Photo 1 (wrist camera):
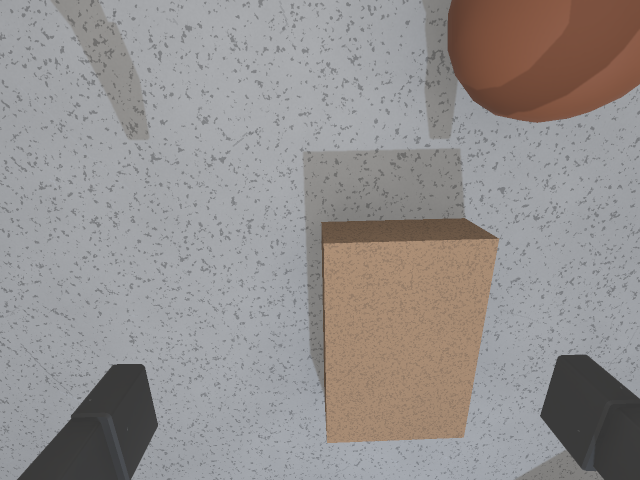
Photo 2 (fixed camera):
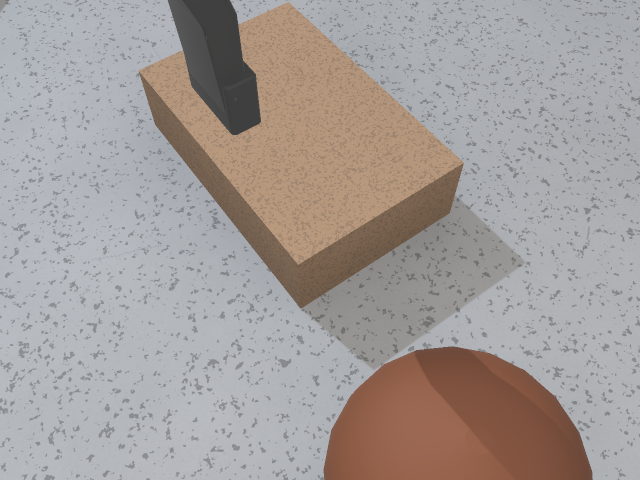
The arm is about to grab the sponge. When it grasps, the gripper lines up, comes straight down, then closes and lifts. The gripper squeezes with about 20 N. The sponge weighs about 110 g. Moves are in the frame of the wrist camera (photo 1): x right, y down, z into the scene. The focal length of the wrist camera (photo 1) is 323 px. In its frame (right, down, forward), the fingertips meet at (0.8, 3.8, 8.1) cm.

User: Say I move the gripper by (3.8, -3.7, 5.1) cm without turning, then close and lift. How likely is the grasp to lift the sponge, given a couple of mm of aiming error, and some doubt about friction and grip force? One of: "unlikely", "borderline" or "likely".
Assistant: likely
